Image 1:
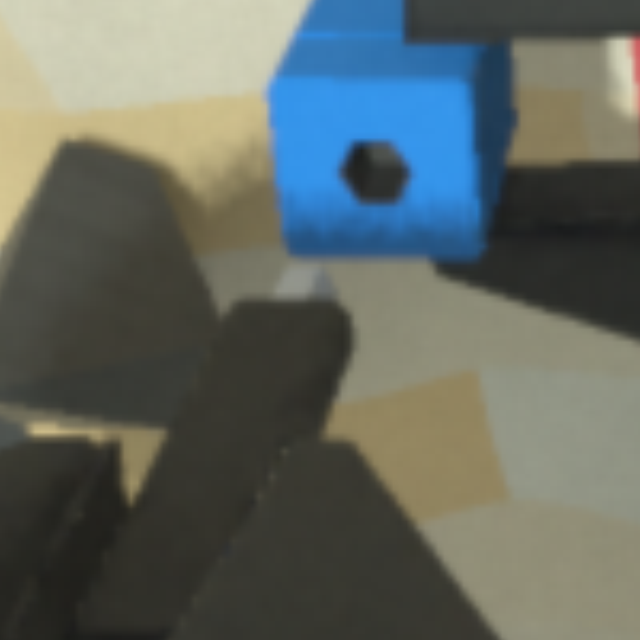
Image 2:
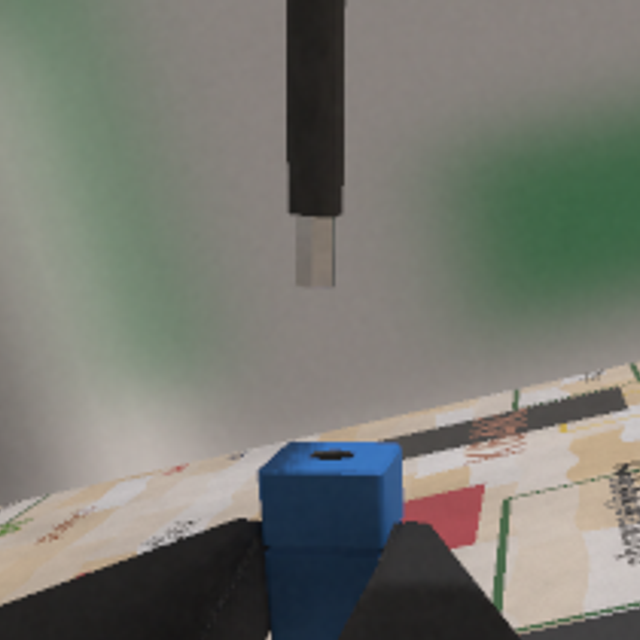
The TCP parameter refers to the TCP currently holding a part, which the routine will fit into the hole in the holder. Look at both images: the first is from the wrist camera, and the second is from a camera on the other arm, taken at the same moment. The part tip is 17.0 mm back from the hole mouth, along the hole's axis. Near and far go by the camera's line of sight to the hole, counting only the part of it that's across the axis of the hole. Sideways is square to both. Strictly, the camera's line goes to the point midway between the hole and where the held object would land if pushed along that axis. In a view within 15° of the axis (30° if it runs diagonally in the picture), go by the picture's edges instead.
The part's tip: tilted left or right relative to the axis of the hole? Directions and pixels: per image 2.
Left
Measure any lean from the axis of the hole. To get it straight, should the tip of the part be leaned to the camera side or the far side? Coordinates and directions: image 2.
Lean it 2° to the camera side.
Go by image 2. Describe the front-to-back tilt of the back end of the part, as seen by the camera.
Leaning toward the camera
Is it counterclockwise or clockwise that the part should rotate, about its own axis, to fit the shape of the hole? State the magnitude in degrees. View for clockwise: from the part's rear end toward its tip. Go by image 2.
Clockwise, 1°
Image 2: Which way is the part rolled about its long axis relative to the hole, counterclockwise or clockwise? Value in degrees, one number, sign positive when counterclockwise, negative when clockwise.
1
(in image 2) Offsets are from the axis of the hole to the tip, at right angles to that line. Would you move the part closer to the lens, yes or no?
Yes
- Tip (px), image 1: [307, 291]
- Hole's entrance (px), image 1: [375, 172]
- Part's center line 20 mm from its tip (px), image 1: [252, 419]
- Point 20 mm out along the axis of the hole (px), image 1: [326, 298]
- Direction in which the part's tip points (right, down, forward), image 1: [-0.04, -0.49, 0.87]
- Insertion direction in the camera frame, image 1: [-0.02, -0.55, 0.84]
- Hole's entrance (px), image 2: [332, 455]
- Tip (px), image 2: [316, 286]
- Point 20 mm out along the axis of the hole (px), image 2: [320, 257]
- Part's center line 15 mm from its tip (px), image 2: [316, 127]
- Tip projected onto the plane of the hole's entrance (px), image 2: [326, 451]
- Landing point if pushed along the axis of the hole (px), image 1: [350, 186]
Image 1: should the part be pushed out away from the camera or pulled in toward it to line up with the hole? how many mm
pulled in toward the camera, 1.6 mm
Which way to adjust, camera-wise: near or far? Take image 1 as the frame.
Near.
